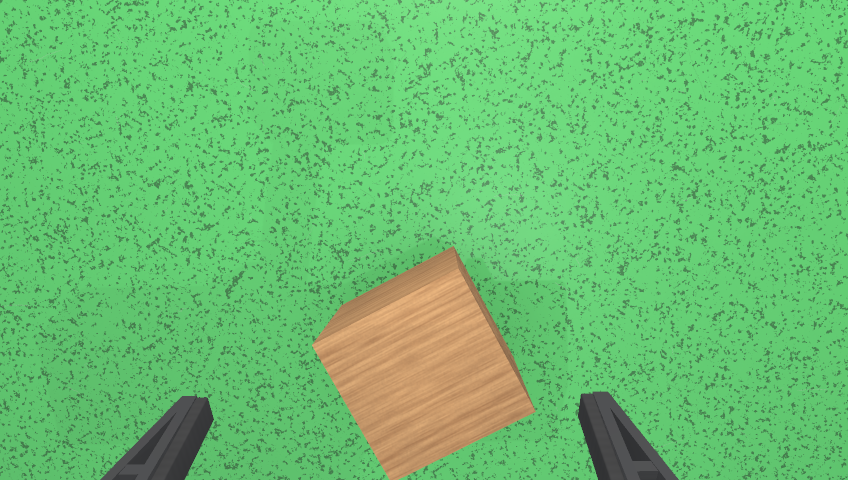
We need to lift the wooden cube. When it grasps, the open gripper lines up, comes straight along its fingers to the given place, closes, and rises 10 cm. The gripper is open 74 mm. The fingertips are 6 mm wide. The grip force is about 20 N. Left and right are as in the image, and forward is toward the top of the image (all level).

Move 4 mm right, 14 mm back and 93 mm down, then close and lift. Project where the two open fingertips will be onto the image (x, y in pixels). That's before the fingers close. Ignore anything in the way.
(328, 337) and (524, 334)

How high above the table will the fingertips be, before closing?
26 mm

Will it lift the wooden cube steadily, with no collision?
Yes

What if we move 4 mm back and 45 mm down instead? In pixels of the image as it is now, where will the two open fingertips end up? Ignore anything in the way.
(278, 352) and (536, 349)

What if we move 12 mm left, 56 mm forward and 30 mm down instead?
(202, 138) and (503, 131)

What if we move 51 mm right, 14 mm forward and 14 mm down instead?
(461, 323) and (797, 319)

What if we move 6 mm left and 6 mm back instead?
(183, 435) and (546, 432)

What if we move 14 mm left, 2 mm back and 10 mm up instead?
(115, 440) and (515, 437)

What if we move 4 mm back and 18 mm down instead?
(243, 389) and (558, 386)
